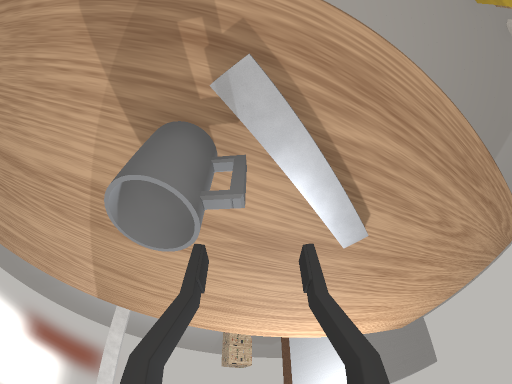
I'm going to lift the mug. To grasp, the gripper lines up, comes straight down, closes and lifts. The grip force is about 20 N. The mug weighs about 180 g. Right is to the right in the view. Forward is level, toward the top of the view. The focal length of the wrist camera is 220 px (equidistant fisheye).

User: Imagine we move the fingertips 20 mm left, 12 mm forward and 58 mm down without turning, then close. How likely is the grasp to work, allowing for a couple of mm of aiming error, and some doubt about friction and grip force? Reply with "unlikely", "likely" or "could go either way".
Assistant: likely
